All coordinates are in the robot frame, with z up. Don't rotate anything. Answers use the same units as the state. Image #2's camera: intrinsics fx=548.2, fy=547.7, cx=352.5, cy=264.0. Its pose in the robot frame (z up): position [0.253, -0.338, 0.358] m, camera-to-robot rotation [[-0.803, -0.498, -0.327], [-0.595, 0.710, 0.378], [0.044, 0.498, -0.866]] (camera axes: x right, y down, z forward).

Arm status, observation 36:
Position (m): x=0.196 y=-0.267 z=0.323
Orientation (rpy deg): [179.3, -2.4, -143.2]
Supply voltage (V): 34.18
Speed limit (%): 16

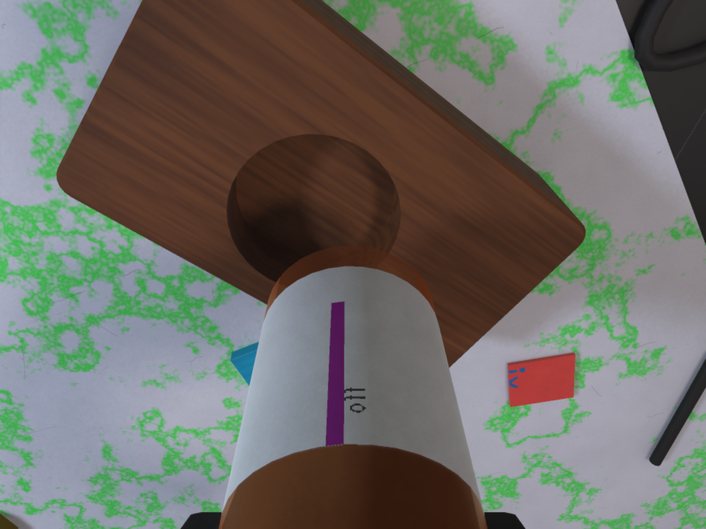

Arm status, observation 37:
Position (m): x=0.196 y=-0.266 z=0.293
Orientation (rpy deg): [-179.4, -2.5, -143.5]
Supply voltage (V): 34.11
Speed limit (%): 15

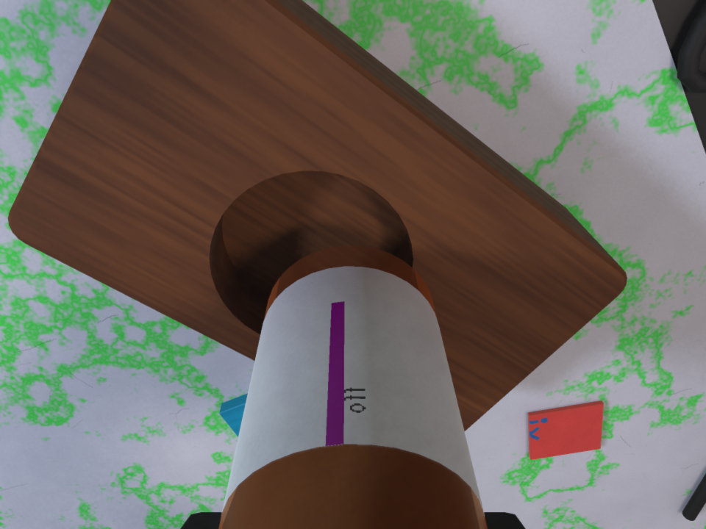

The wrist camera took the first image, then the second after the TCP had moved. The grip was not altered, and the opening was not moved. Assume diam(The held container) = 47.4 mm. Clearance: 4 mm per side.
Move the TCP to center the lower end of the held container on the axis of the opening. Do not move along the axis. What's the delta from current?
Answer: x=0.018 y=-0.006 z=0.000
